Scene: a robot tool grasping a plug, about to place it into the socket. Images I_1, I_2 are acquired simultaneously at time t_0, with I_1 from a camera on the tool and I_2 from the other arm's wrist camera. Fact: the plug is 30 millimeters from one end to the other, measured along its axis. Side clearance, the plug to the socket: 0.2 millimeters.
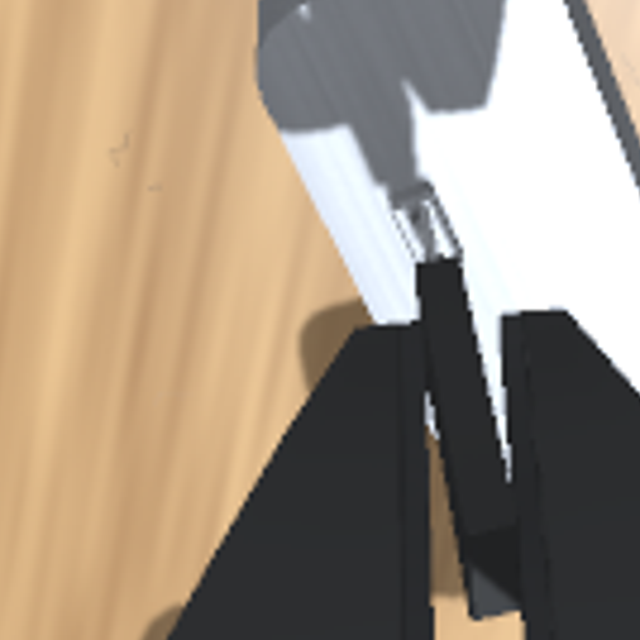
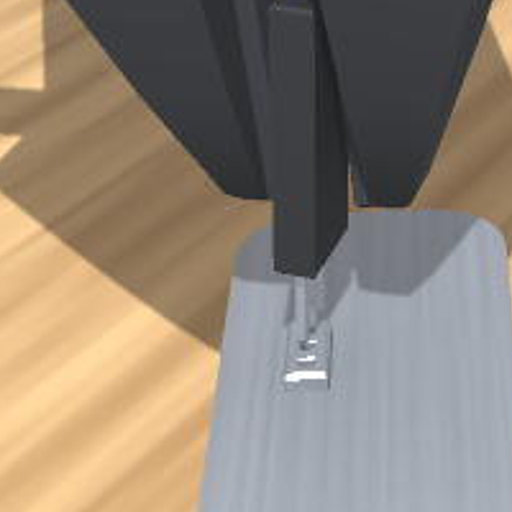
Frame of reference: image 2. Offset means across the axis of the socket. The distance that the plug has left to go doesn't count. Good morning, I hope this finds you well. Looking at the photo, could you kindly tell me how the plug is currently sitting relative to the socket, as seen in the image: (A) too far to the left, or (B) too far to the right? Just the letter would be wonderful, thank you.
B
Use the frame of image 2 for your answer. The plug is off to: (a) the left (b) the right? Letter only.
b
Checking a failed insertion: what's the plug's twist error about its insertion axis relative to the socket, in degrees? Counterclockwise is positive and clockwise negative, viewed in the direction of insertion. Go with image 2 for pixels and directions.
-17°
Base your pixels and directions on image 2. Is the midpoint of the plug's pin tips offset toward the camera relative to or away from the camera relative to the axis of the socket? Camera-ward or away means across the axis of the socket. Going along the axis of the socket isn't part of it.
away
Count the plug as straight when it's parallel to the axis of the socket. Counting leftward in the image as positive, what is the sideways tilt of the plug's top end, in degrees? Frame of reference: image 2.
-5°
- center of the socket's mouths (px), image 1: [427, 239]
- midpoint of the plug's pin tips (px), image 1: [425, 232]
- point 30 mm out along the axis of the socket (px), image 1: [458, 596]
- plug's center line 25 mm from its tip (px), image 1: [481, 507]
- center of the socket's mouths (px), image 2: [307, 345]
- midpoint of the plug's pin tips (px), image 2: [311, 322]
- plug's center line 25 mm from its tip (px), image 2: [310, 47]
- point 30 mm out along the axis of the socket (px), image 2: [267, 8]
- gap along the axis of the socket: 1.1 mm
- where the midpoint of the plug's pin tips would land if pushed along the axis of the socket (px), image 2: [313, 333]
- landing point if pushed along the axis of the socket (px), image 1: [424, 222]
